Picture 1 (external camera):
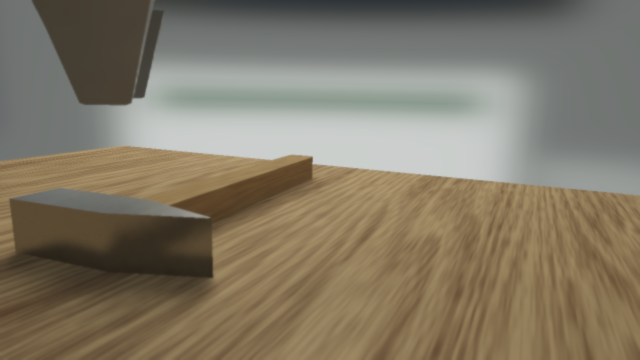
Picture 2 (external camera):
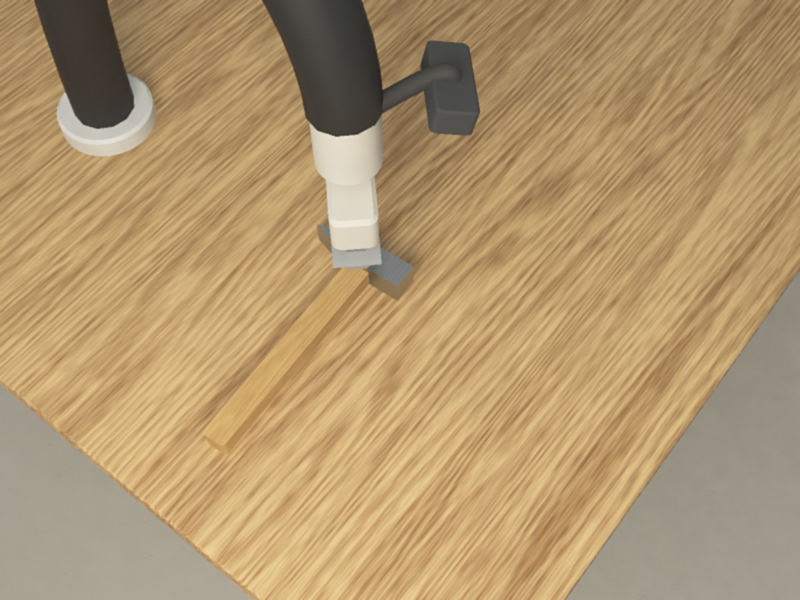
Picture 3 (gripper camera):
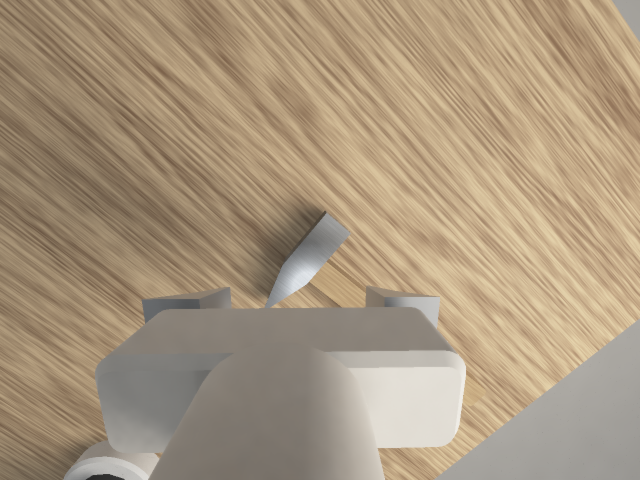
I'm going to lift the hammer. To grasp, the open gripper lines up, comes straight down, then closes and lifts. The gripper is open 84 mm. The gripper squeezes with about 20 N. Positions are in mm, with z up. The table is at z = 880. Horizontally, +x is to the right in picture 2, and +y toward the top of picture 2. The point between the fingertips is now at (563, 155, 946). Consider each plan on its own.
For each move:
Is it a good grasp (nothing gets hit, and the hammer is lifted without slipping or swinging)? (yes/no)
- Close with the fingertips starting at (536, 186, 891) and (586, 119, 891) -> no
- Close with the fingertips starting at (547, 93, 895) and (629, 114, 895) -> no
